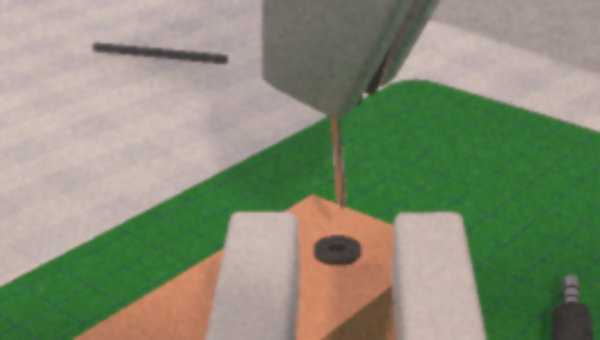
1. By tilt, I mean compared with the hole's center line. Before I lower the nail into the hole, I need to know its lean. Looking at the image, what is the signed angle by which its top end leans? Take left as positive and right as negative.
4°

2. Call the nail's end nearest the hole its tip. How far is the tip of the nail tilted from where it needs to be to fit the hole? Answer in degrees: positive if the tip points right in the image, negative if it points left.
+4°

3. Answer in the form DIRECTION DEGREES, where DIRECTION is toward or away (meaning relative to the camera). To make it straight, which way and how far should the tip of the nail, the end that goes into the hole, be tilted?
toward 6

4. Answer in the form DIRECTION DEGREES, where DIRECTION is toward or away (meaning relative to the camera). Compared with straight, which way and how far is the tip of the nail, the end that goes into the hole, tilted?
away 6

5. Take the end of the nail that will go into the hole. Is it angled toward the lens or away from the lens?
Away from the lens

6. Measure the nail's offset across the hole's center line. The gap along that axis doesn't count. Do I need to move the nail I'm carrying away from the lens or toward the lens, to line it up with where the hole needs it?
I need to move it toward the lens.

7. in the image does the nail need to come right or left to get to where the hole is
left

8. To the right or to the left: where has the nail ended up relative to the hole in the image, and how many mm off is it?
To the right, 0.9 mm
